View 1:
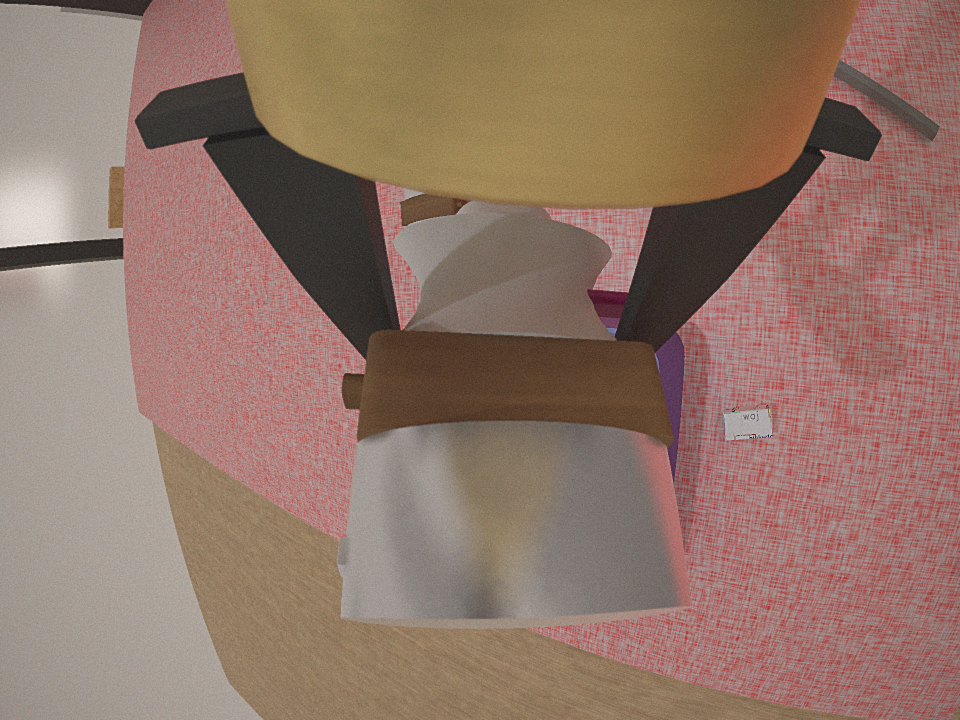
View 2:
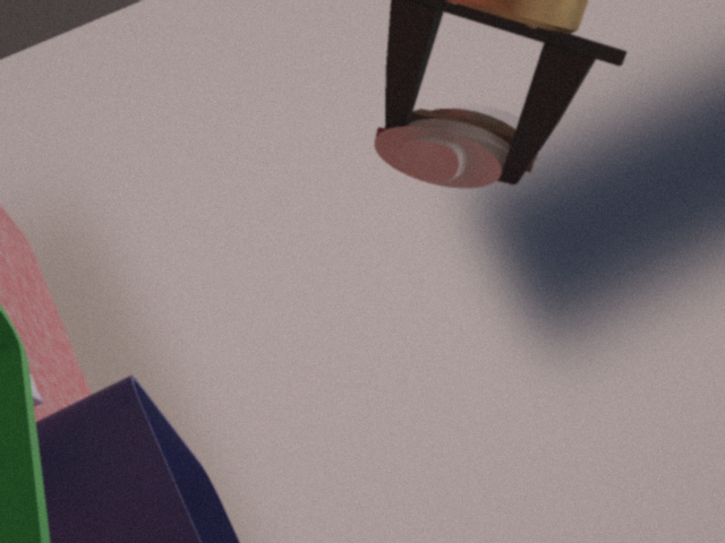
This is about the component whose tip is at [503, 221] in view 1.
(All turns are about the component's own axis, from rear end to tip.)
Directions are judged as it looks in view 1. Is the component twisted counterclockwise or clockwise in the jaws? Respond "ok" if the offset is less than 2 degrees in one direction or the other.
clockwise
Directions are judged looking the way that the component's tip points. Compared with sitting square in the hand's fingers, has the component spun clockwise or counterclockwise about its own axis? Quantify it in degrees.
clockwise, 5 degrees
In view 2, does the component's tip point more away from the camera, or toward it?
toward
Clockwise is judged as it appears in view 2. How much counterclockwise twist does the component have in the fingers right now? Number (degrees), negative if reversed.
5
